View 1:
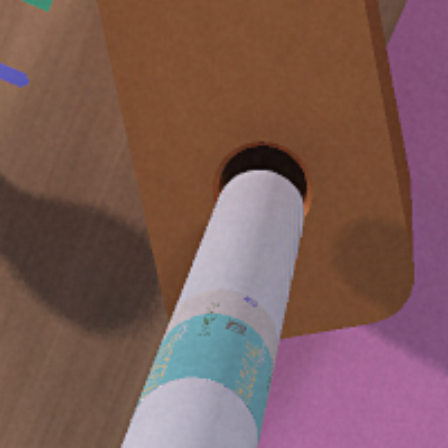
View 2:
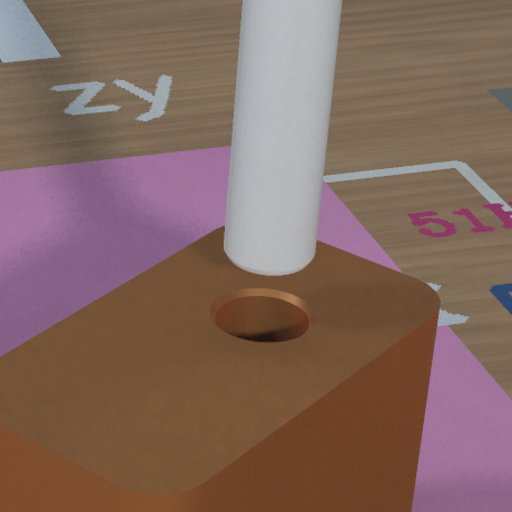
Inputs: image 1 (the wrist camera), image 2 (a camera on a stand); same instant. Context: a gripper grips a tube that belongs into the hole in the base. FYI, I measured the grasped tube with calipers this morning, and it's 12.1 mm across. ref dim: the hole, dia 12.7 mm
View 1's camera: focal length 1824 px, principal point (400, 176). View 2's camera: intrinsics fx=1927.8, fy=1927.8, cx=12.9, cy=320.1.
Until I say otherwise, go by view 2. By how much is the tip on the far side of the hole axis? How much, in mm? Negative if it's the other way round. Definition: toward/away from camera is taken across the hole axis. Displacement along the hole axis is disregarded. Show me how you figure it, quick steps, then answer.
View 2: tip at (268, 254), hole at (262, 314)
View 1: tip at (261, 211), hole at (262, 190)
Let g be the gap along the axis, d the offset away from view 2's camera, and s the offset to the right in view 2
s ≈ 0.1 mm
In view 2 it looks 8.0 mm out along the axis: 0.86 g + 0.51 d = 8.0
In view 1 it looks 0.5 mm across the axis (right is positive): 0.86 d - 0.52 s = 0.5
Solving: g = 8.9 mm, d = 0.6 mm
So: +0.6
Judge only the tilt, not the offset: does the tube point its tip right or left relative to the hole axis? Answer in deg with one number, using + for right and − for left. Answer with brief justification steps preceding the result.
Tip at (268, 254)
30 mm back along its center line: (288, 46)
If it were straight, that would be at (286, 45)
The difference has a component of 1.8 px right
At about 8.08 px/mm, that's 1.8 / 8.08 = 0.2 mm
Its tail end leans asin(0.2 / 30) = 0° that way
So: 0
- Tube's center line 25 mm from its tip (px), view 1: (245, 264)
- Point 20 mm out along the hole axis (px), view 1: (252, 229)
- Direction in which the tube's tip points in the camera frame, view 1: [0.01, -0.25, 0.97]
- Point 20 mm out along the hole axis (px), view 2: (273, 182)
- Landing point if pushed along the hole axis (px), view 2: (263, 312)
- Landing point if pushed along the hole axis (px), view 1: (265, 194)
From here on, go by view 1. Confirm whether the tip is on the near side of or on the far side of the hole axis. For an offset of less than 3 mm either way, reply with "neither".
neither
